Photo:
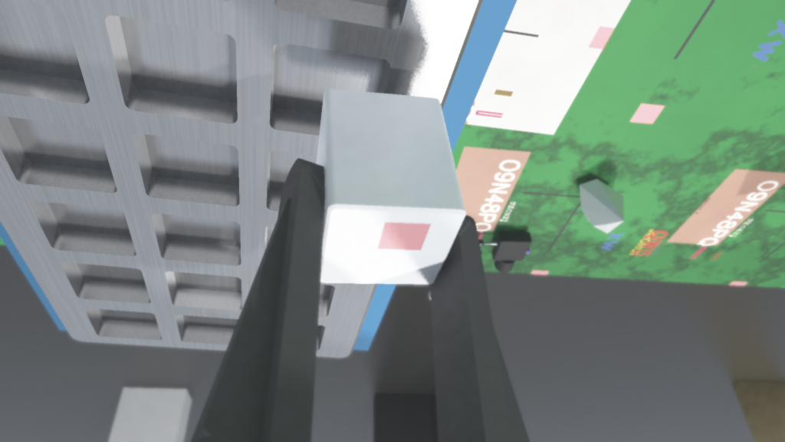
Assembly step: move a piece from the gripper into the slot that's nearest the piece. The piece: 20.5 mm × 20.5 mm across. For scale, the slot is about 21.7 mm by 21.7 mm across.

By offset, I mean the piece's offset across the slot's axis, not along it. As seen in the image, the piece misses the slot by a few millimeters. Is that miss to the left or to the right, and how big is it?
To the right, 9.4 mm
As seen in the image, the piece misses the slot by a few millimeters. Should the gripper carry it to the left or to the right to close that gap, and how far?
To the left, 9.4 mm
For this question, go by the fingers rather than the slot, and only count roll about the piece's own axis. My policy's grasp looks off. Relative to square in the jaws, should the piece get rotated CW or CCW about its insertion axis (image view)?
CW
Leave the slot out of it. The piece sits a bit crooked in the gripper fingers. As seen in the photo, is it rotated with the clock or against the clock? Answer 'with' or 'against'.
against
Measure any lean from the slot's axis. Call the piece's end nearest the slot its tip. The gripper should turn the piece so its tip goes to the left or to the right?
So the tip goes to the right.
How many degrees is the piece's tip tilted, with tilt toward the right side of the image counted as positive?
-4°
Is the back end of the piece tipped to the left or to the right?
right
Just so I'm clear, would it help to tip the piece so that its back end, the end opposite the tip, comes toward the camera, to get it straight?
No
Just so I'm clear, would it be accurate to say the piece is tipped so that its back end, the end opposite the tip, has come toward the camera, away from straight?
Yes
